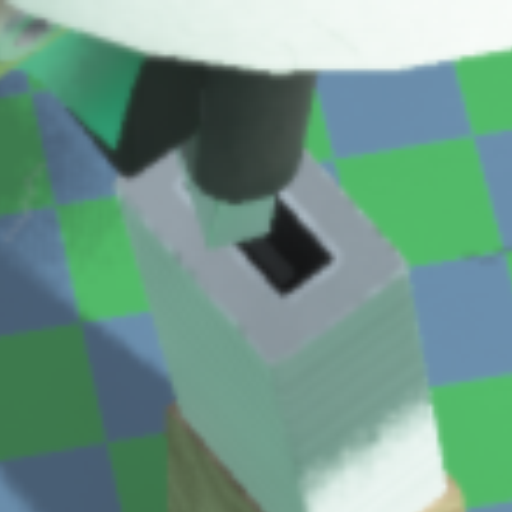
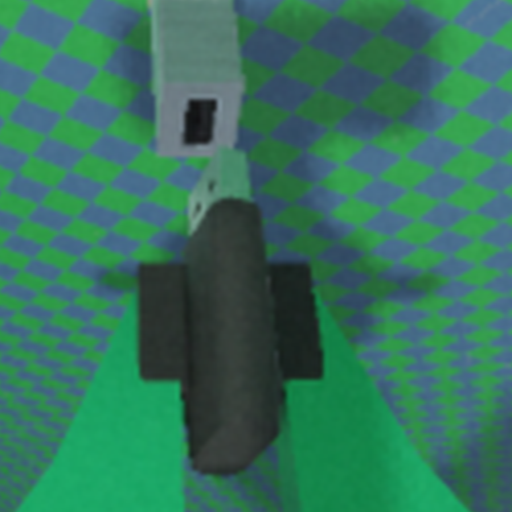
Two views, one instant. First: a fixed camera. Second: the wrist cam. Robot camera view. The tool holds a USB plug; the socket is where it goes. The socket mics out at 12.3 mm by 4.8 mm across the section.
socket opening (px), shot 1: (258, 222)
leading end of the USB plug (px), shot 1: (212, 163)
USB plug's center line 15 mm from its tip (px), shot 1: (224, 77)
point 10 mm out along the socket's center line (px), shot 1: (241, 148)
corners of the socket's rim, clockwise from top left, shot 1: (181, 184), (234, 145), (336, 260), (283, 299)
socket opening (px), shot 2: (199, 123)
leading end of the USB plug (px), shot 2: (216, 175)
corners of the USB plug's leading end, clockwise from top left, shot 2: (218, 143), (246, 151), (215, 204), (188, 198)
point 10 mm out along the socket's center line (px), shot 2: (203, 176)
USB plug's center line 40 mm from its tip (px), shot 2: (231, 396)
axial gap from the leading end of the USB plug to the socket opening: 9.4 mm
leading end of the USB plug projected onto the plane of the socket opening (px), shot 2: (212, 125)
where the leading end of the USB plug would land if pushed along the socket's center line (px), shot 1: (230, 233)

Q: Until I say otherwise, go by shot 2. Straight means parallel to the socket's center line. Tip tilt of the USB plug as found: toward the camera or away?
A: As found, the tip is tilted 14° away from the camera.

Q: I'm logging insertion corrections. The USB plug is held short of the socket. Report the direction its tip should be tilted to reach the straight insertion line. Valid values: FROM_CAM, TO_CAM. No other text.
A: TO_CAM

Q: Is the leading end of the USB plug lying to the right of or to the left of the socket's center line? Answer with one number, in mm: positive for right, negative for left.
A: 2.0

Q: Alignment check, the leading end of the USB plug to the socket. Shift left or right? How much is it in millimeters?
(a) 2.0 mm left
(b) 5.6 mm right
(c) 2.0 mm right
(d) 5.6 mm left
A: a

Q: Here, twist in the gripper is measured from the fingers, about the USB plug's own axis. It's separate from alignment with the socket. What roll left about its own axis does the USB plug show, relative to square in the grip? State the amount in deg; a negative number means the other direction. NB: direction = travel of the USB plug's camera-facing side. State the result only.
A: -19

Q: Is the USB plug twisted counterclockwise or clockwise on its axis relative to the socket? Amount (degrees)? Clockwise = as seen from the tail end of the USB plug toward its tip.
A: clockwise, 19°

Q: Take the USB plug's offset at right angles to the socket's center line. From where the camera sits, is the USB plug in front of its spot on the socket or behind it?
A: behind

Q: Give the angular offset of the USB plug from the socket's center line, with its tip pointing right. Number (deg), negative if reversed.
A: 1

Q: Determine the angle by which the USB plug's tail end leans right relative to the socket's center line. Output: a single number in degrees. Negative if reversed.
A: -1

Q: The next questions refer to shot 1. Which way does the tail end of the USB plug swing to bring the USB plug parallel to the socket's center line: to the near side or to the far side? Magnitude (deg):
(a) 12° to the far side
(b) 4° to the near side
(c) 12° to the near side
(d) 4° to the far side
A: a

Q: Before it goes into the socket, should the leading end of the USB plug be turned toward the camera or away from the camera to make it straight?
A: toward
